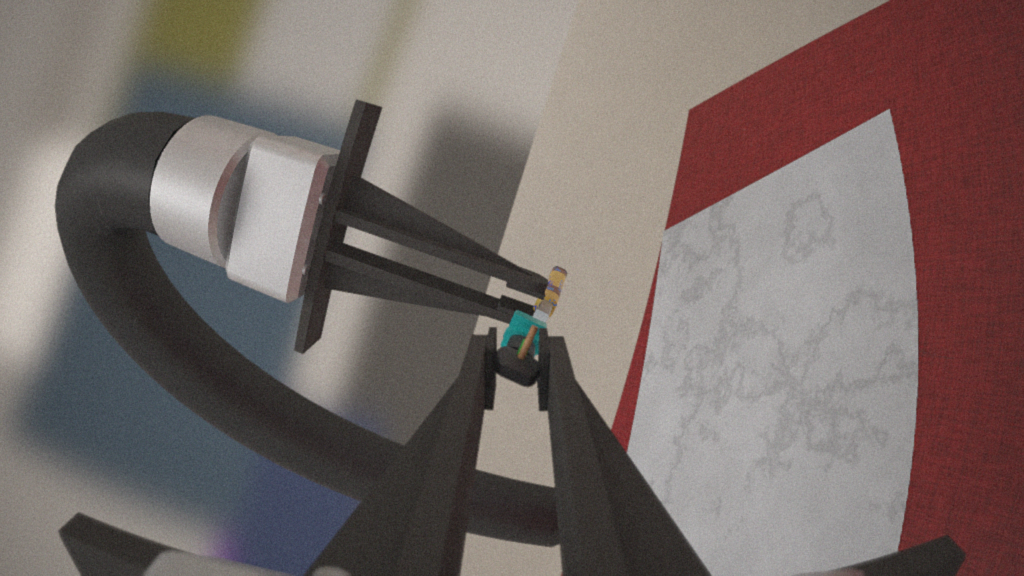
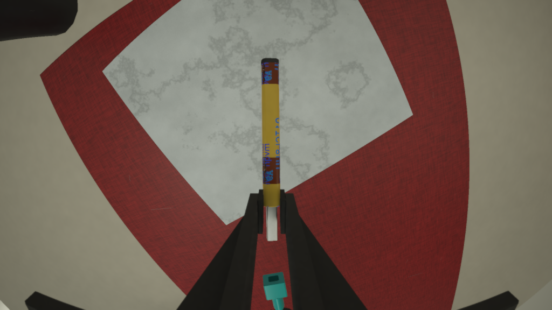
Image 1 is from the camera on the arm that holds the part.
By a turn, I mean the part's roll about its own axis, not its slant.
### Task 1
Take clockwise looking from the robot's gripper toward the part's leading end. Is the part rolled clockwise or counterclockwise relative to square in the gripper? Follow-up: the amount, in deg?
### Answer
clockwise, 23°
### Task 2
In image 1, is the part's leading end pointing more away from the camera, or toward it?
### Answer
away
